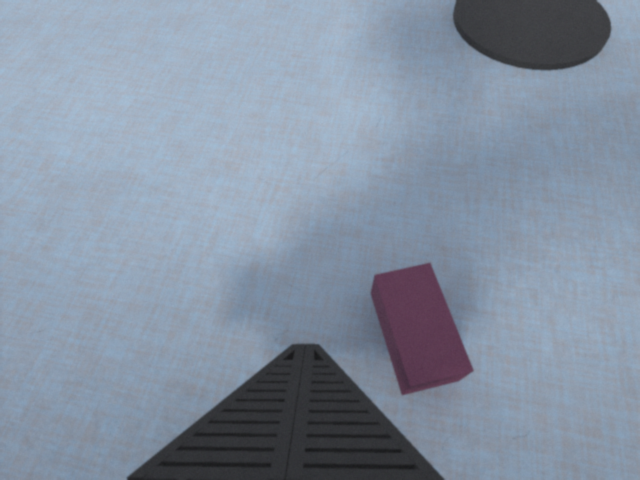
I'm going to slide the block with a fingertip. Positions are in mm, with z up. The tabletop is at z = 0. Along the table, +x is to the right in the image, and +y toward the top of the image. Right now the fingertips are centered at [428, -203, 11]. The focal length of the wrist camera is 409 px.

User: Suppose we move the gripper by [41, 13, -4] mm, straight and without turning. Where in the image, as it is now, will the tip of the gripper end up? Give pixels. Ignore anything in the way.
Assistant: [420, 321]

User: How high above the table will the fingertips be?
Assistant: 7 mm

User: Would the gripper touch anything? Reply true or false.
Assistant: true
